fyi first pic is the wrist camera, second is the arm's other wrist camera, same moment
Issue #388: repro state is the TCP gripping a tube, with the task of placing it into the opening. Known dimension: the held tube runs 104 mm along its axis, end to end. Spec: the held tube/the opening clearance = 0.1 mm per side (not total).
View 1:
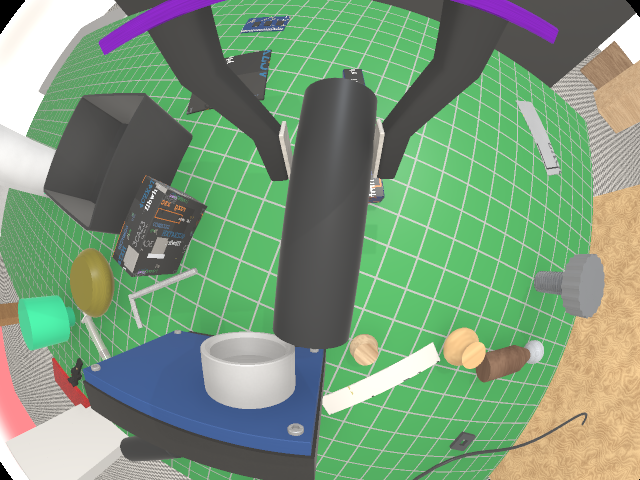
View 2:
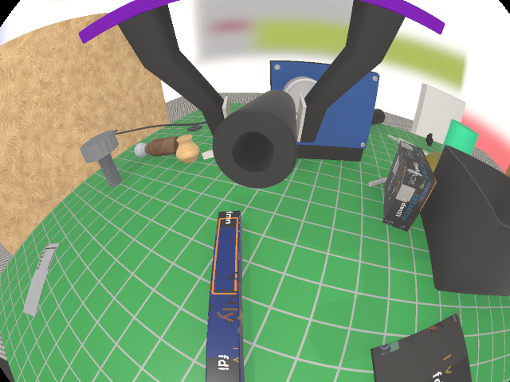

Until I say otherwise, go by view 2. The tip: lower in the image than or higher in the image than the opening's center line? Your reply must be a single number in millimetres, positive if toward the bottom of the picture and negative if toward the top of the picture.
7.0
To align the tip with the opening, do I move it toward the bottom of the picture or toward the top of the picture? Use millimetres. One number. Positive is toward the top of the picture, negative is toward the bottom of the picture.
7.0
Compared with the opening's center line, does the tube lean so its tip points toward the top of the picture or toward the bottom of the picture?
down
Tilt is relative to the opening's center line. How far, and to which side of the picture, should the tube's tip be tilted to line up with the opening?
6° to the left
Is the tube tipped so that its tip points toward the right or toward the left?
Its tip points toward the right.
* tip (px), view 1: (311, 331)
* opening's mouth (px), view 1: (247, 345)
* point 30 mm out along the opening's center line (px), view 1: (246, 276)
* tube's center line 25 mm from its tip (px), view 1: (317, 275)
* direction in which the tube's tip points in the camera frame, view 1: [-0.13, 0.99, 0.05]
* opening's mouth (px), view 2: (306, 100)
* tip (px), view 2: (276, 107)
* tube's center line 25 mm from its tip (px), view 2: (273, 113)
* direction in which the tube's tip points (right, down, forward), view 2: [0.16, -0.58, 0.80]
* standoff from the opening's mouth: 6.8 mm
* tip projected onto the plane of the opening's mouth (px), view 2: (276, 106)
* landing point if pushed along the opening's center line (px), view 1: (310, 346)
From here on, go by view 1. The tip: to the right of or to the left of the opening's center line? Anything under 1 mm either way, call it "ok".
right
